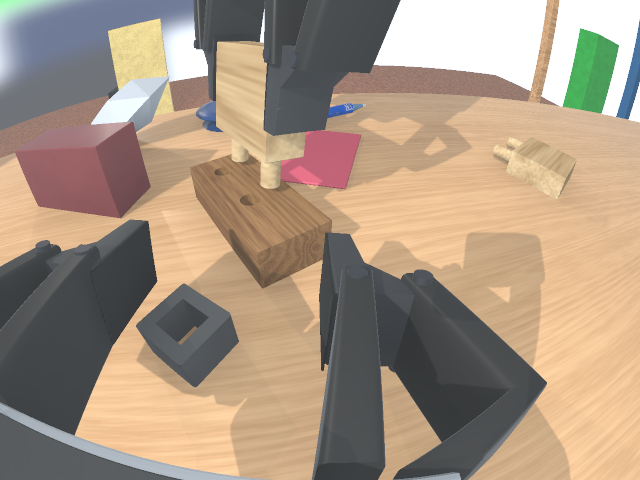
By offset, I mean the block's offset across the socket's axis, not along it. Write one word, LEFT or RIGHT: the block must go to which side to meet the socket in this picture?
LEFT

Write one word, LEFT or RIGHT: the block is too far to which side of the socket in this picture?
RIGHT

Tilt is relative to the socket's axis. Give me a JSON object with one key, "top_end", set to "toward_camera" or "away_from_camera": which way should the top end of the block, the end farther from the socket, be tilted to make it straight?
{"top_end": "toward_camera"}

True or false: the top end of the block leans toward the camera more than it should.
False

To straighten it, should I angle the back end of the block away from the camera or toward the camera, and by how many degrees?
Toward the camera, 3 degrees

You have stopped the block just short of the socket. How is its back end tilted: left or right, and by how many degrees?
Right, 7°

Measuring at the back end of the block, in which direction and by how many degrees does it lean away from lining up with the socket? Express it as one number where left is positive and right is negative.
-7°

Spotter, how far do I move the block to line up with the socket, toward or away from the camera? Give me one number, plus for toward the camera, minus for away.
+3.2 mm

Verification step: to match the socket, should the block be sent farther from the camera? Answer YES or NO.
NO
